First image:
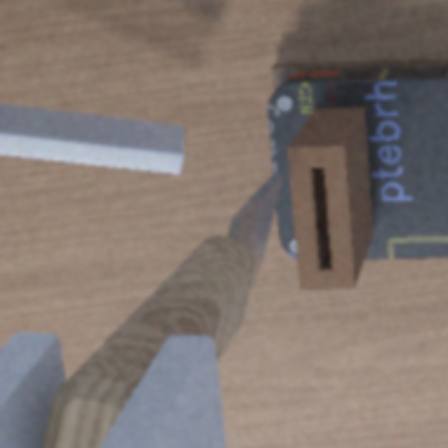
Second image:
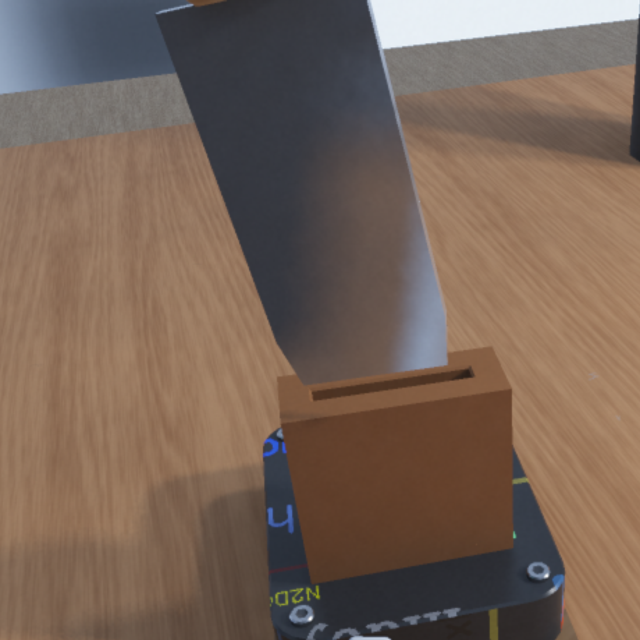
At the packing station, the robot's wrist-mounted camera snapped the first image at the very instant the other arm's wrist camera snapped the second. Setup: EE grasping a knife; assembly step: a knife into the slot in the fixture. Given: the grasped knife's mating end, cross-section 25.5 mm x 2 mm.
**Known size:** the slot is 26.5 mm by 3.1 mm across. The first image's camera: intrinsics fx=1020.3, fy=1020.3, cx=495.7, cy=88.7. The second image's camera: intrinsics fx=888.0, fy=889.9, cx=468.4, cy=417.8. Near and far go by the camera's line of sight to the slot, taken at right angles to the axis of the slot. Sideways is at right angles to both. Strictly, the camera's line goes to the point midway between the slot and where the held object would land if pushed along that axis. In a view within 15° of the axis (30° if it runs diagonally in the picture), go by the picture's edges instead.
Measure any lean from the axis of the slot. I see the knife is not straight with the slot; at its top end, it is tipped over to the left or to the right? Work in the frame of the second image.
It is tipped to the left.
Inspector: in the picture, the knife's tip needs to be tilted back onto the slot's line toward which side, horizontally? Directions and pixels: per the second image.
Left
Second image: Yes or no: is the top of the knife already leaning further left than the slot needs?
yes
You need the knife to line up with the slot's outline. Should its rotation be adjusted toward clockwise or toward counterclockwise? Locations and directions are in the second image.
It should be adjusted toward counterclockwise.
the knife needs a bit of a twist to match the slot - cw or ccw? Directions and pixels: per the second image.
ccw
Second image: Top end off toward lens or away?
away
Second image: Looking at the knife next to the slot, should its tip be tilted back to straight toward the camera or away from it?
Its tip should be tilted back away from the camera.
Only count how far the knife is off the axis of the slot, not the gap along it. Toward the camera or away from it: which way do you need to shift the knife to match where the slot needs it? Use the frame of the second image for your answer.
Away
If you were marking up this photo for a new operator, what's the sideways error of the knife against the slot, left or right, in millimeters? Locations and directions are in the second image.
Left, 2.6 mm
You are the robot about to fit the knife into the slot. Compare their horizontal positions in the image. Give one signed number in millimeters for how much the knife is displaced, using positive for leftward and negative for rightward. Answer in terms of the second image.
+2.6 mm
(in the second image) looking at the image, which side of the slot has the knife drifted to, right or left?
left
